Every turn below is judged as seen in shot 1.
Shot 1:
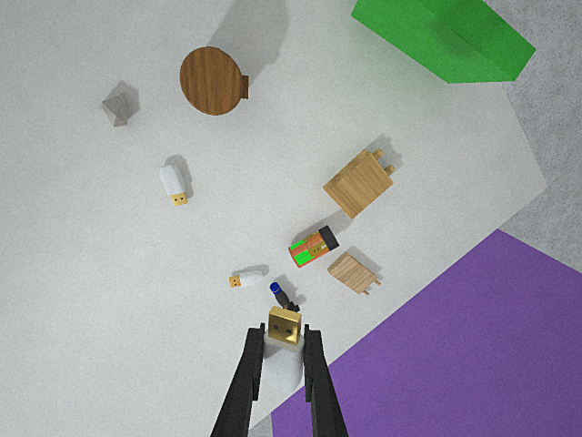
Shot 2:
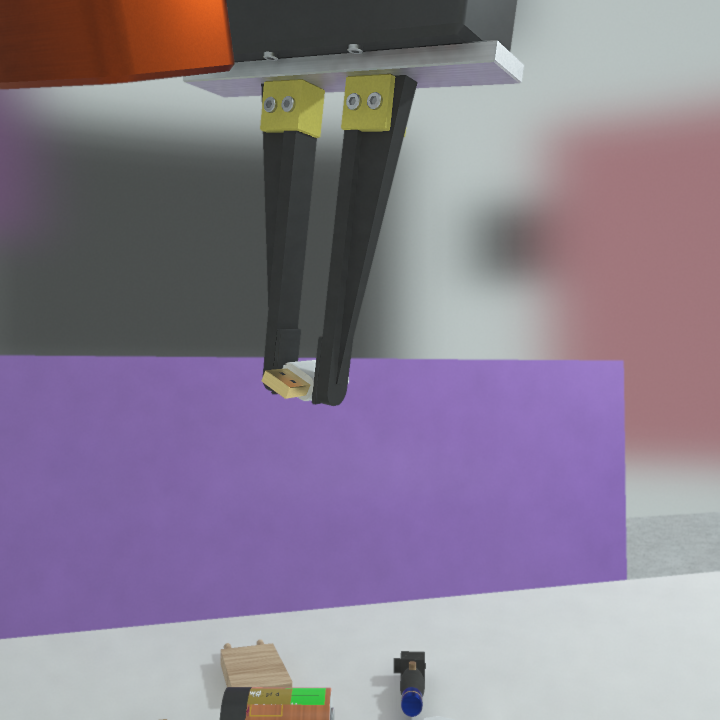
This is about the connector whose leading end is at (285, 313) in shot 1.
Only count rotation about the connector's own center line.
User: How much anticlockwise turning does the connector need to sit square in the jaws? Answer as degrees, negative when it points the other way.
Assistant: 20

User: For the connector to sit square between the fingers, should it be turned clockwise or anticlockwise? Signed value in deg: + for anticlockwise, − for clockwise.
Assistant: 20
